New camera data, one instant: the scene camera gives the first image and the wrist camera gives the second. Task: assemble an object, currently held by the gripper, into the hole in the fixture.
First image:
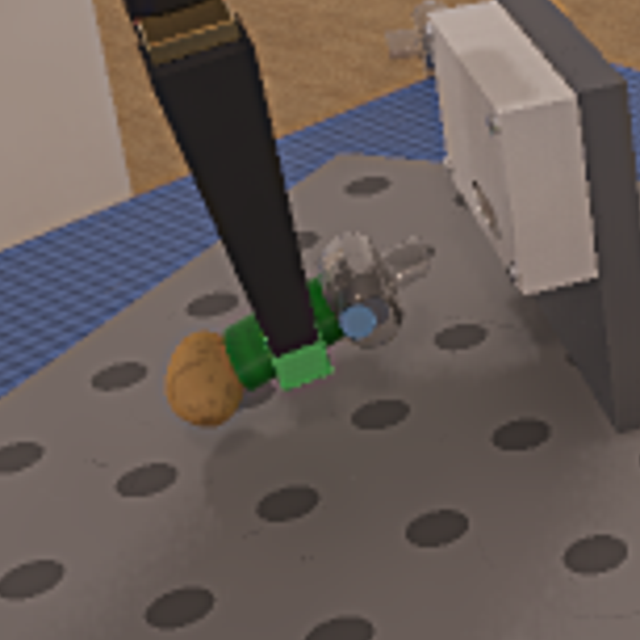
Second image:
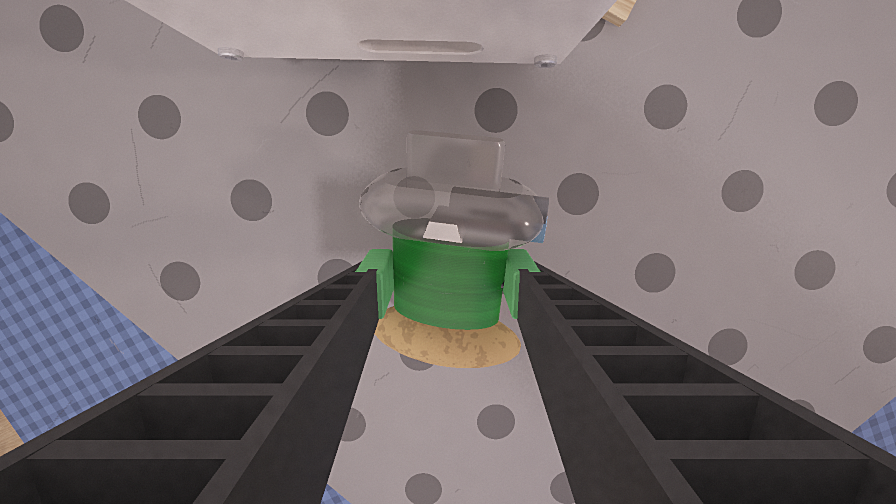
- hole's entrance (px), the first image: [486, 209]
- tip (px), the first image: [425, 251]
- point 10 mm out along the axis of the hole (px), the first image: [455, 216]
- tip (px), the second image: [455, 135]
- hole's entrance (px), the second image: [420, 47]
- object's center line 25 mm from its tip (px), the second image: [450, 214]
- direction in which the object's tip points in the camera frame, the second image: [0.05, -0.87, -0.49]
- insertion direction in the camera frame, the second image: [0.02, -0.99, -0.16]
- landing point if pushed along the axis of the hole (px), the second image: [457, 54]
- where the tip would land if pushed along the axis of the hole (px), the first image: [495, 235]
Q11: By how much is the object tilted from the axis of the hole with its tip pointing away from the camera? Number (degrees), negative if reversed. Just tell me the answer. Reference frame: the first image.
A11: -10
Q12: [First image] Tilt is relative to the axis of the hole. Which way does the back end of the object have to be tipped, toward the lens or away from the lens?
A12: Toward the lens
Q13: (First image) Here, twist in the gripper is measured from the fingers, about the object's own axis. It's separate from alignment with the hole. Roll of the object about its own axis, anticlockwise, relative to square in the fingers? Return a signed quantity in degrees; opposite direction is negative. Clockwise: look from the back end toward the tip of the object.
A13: +11
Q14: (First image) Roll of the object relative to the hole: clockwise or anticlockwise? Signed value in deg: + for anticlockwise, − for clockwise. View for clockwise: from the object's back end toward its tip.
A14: +11
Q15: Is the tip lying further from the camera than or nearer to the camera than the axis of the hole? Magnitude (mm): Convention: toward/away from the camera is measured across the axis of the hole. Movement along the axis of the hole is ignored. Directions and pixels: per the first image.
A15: nearer, 7 mm
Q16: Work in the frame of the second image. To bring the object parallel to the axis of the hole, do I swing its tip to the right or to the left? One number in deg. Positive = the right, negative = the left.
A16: -1
